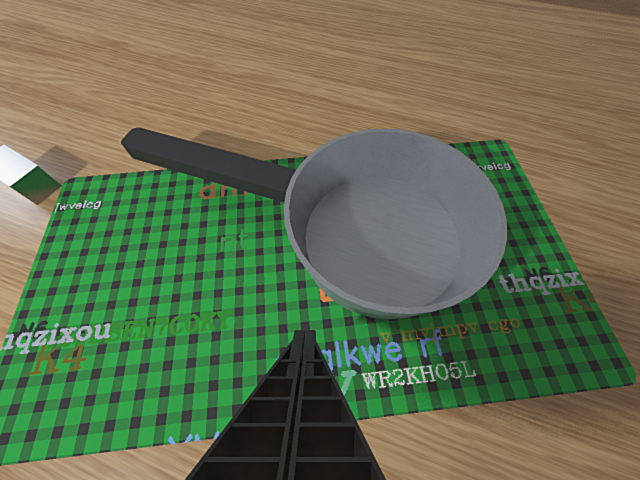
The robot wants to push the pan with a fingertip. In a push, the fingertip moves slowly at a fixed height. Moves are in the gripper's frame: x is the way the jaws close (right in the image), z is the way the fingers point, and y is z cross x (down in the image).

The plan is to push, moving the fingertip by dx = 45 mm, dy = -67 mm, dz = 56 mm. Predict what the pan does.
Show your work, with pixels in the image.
The push goes from (305, 340) to (372, 209).
In the image, it goes mostly up.
The center of mass is at (370, 224). Projected to the push's height, it's at (375, 205).
The push's line passes through the center of mass.
Pushing up, through the center of mass, slides it with almost no turn.
Answer: It slides along with almost no turn.

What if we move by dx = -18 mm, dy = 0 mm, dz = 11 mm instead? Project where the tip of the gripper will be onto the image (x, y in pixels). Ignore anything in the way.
(275, 331)

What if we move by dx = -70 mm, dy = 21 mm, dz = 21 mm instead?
(198, 353)

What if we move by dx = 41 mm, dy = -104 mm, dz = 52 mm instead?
(369, 151)

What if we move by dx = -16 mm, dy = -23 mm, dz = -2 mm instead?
(273, 303)

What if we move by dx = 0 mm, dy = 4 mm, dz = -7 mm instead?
(304, 354)

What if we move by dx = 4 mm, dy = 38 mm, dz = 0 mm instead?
(313, 401)

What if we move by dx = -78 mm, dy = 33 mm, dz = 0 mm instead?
(171, 393)
